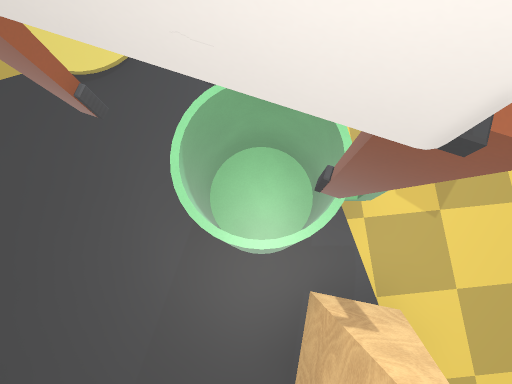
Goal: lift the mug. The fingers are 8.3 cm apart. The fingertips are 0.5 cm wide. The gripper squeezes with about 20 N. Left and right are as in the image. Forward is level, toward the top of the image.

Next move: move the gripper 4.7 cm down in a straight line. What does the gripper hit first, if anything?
The mug
